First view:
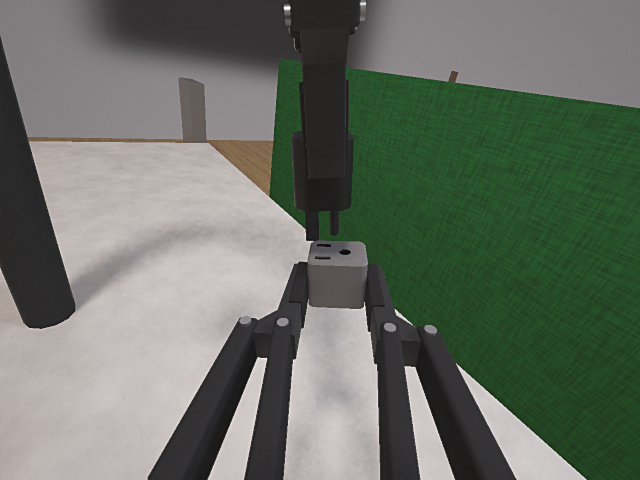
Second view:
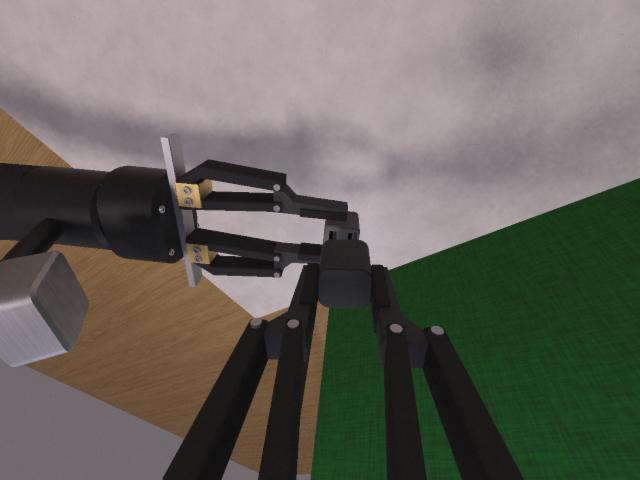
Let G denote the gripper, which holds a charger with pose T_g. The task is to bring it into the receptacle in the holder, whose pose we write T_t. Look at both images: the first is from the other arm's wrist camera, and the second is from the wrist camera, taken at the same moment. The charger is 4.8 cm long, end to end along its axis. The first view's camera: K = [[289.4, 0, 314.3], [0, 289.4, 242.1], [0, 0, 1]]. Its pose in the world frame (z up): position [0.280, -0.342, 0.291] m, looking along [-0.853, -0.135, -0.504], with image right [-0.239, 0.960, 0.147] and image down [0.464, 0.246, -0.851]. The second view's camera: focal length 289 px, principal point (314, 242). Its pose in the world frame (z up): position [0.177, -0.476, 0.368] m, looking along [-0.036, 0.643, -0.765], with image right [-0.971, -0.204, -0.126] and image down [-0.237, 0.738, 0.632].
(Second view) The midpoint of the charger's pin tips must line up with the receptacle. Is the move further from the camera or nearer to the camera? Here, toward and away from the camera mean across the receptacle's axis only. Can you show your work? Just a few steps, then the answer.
The second view: leading end at (344, 242), receptacle at (339, 243)
The first view: leading end at (322, 234), receptacle at (333, 251)
Let g be the gap along the axis, d the offset away from the second view's camera, and s the offset to the right in the second view
s ≈ 3.5 mm
In the second view it looks -0.6 mm out along the axis: 0.5 g + 0.86 d - 0.02 s = -0.6
In the first view it looks 8.7 mm out along the axis: 0.86 g + 0.04 d + 0.5 s = 8.7
Solving: g = 8.3 mm, d = -5.5 mm
=> Further
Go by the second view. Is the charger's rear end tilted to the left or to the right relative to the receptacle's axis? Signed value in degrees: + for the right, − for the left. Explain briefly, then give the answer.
Leading end at (344, 242)
30 mm back along its center line: (344, 269)
If it were straight, that would be at (344, 269)
The difference has a component of 0.0 px to the right
At about 1.78 px/mm, that's 0.0 / 1.78 = 0.0 mm
Its rear end leans asin(0.0 / 30) = 0° that way
=> 0
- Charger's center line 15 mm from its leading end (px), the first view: (322, 206)
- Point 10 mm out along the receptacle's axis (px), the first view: (333, 234)
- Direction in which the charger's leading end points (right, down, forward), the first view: [0.01, 0.88, 0.48]
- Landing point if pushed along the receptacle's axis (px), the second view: (344, 236)
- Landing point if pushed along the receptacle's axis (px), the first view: (322, 248)
